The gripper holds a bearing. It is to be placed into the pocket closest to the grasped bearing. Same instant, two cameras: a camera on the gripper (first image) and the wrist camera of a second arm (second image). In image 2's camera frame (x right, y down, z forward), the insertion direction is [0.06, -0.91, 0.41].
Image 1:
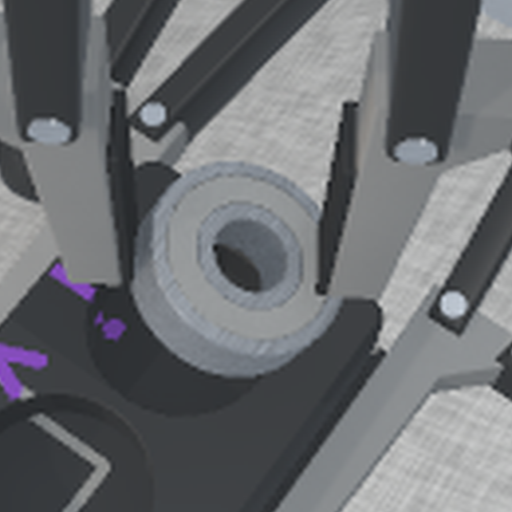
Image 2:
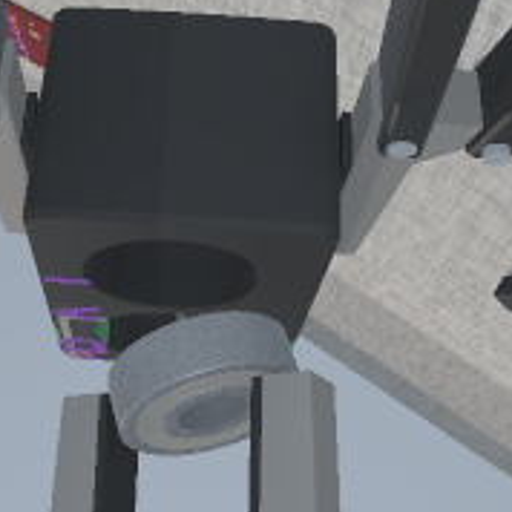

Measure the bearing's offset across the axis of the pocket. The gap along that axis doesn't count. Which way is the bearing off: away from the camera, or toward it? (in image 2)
toward
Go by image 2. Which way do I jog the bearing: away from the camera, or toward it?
away
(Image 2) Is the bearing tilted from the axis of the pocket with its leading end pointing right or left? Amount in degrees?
left, 17°
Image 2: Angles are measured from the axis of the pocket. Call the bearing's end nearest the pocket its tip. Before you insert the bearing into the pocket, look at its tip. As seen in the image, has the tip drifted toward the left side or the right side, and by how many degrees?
The left side, 17 degrees
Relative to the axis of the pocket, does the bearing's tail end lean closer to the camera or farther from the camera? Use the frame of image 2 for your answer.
closer
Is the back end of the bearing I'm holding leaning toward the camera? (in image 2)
Yes.
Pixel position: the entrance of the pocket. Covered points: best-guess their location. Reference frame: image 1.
(182,323)
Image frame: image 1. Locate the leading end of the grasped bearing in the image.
(226,279)
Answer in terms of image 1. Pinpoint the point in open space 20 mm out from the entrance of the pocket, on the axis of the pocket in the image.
(181,270)
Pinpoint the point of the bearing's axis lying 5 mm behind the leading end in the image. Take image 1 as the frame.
(239,266)
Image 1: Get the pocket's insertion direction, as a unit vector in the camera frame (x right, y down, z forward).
[-0.03, 0.41, 0.91]
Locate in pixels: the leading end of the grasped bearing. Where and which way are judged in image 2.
(198,364)
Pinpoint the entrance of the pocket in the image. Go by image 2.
(171,277)
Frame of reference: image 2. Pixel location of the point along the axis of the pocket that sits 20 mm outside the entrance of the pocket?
(164,390)
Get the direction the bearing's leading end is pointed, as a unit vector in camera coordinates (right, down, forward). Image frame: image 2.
[-0.24, -0.79, 0.57]
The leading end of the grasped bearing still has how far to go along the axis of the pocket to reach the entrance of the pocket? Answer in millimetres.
16.3 mm
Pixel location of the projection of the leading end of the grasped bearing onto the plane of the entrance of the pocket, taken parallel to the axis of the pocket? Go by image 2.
(203,270)
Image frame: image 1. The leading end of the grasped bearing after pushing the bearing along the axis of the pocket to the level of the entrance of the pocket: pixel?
(224,322)
